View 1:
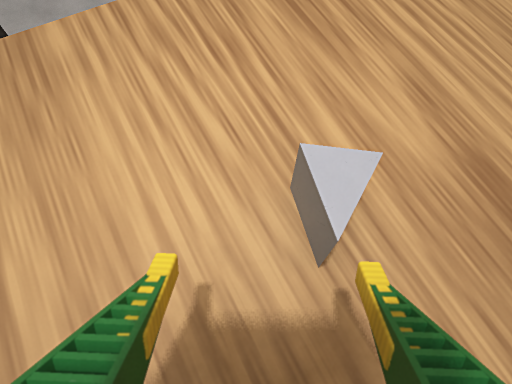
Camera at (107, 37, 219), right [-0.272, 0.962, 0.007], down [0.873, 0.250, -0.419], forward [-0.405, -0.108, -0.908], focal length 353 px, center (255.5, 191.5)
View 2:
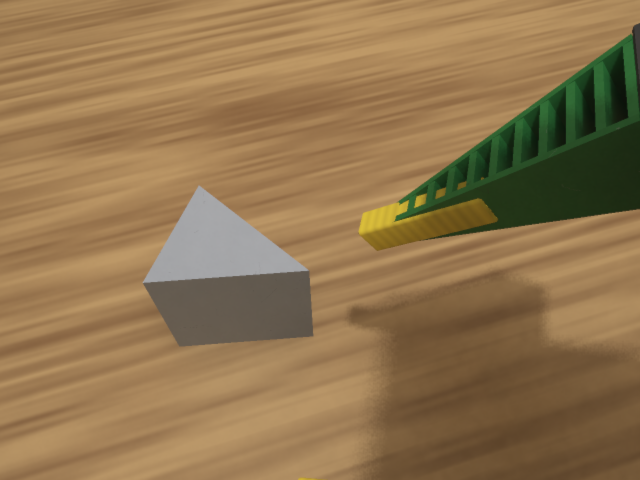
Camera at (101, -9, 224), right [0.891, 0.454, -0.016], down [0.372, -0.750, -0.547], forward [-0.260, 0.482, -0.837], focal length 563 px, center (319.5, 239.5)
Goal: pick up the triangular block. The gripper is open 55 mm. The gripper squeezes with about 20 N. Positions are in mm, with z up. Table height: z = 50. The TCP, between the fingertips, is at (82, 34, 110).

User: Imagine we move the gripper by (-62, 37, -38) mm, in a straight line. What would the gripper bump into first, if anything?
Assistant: The triangular block
